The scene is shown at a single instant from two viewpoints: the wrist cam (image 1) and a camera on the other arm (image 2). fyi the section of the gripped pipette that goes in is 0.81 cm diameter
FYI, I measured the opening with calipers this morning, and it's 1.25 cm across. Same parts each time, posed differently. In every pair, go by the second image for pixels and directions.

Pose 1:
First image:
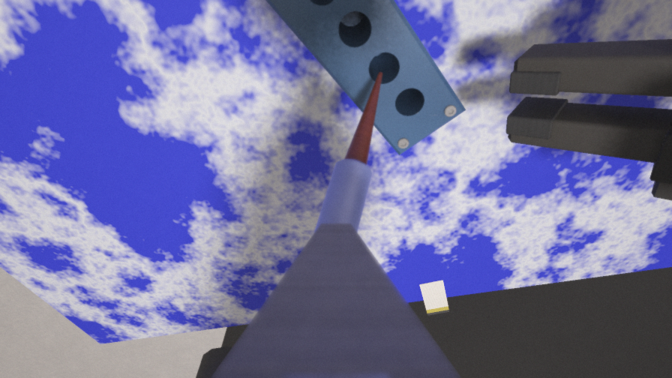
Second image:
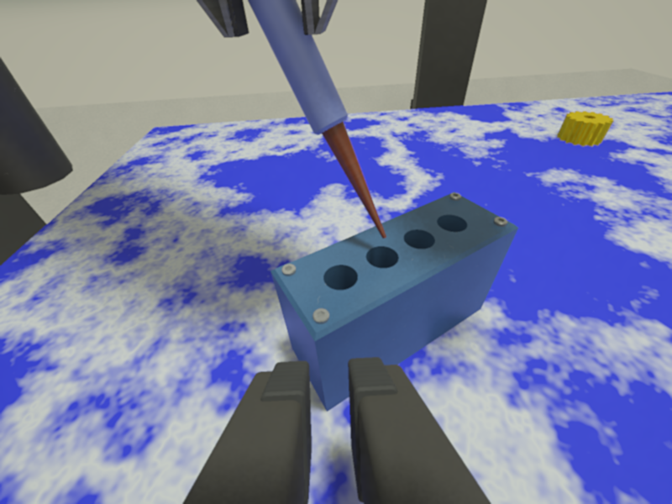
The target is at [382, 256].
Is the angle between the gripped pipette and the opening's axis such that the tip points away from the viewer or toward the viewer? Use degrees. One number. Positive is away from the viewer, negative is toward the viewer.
-17
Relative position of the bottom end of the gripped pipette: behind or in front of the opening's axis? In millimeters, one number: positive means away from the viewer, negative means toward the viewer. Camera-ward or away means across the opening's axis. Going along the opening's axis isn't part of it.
2

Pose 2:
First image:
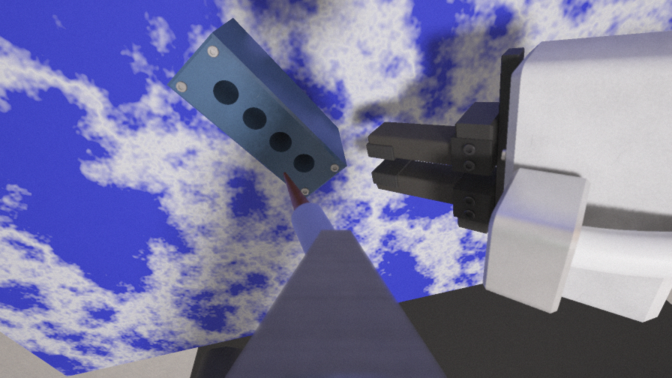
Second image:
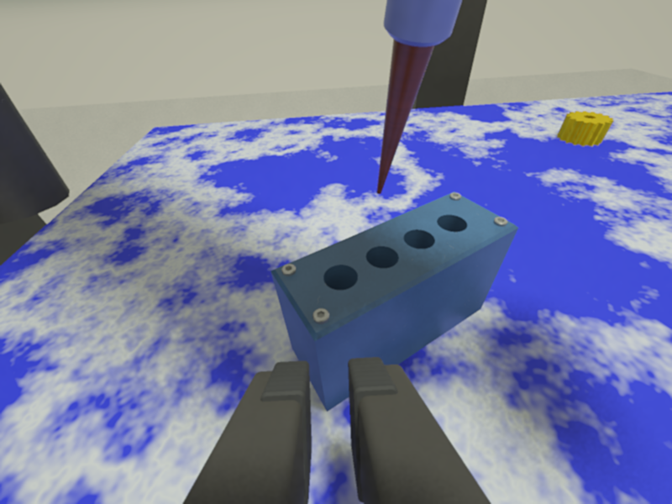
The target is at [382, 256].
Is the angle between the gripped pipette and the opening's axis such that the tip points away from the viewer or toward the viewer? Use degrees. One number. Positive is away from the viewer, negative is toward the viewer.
15
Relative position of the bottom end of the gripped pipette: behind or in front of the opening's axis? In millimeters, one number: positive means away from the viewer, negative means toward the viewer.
-3

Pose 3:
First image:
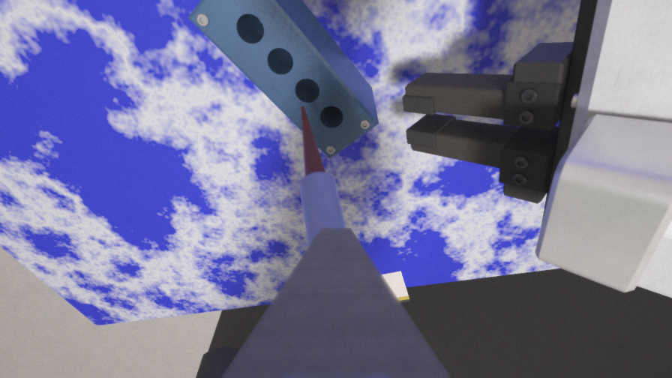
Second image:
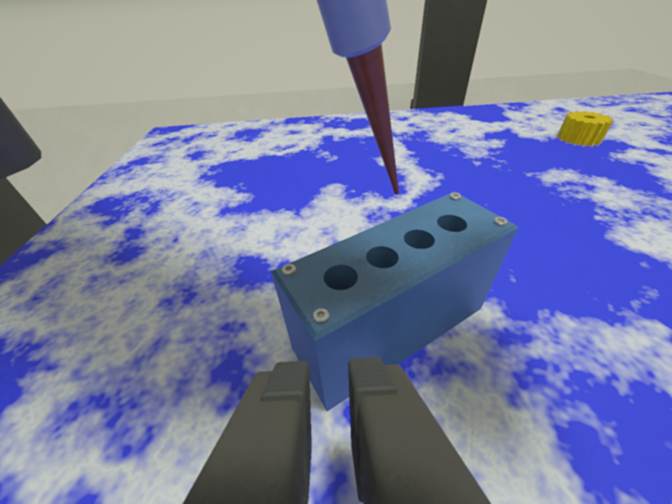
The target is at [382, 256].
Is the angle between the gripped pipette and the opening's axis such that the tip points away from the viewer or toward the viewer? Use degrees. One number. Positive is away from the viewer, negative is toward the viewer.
12
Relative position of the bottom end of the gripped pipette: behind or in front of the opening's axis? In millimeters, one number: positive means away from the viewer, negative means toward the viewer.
-1

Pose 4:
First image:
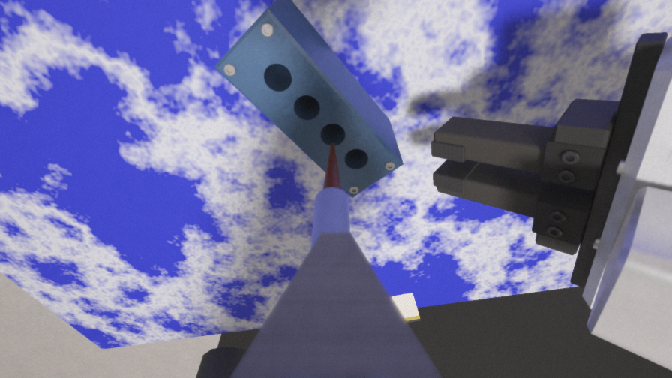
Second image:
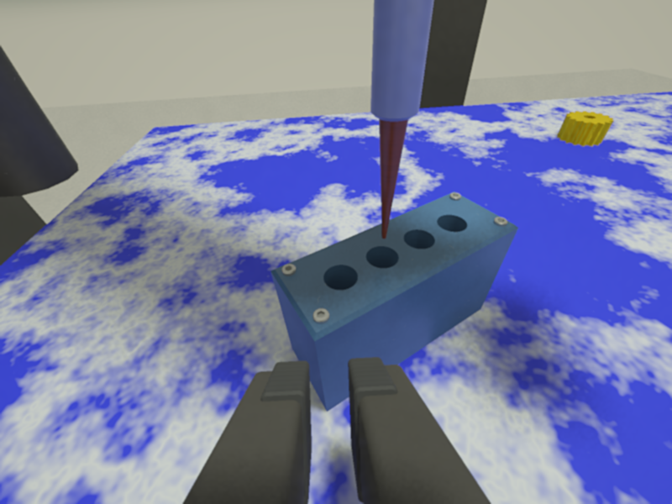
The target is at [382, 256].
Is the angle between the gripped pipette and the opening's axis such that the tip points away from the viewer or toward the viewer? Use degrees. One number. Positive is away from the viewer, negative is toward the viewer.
0
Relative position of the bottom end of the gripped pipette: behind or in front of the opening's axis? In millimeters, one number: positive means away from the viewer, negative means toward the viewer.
0

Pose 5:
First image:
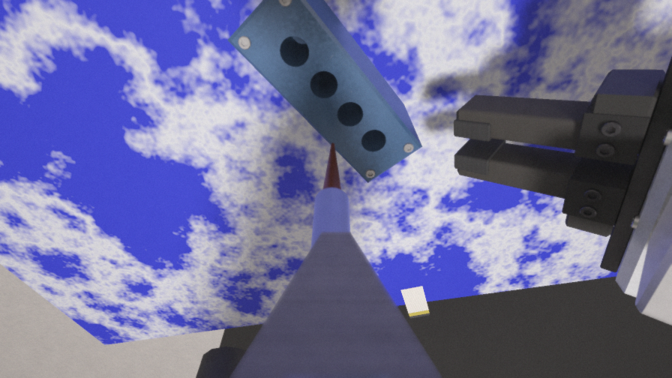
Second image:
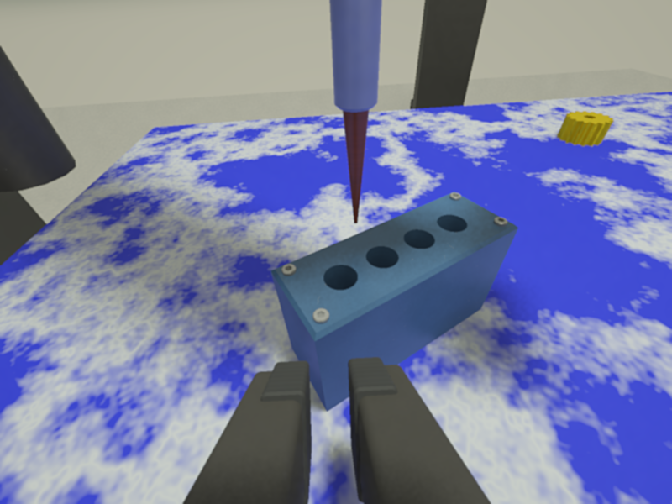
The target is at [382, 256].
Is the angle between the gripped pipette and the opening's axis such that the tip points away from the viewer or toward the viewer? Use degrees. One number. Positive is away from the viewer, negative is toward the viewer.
0
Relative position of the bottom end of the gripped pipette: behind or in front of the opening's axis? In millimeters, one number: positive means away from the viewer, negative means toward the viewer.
9

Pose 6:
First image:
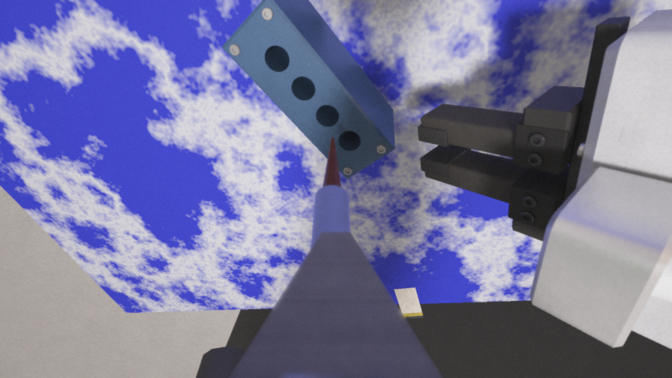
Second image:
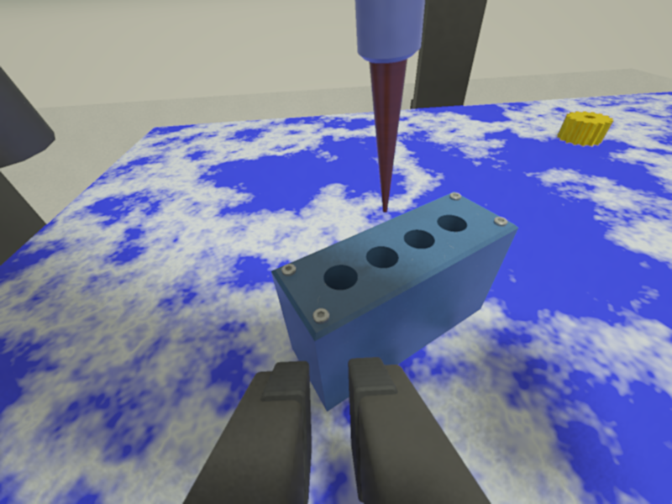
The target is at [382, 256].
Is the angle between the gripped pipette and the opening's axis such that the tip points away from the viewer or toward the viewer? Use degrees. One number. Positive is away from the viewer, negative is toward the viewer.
7
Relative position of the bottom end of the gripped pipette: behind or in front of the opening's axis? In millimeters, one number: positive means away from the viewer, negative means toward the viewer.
-6
